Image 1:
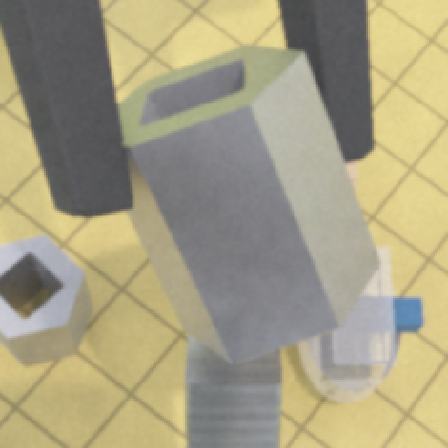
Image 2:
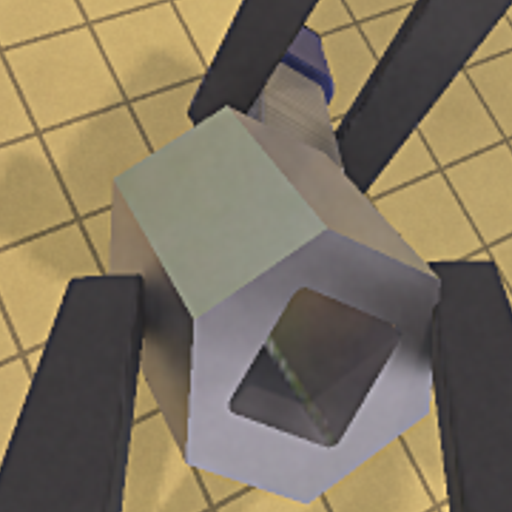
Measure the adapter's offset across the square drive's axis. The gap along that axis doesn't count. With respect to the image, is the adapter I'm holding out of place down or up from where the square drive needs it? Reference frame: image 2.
up

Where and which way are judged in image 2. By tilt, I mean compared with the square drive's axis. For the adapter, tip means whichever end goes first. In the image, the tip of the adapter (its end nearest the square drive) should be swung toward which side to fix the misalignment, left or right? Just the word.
right

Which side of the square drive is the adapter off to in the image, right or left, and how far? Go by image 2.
Left, 6.9 mm

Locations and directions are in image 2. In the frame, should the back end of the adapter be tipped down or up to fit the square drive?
up
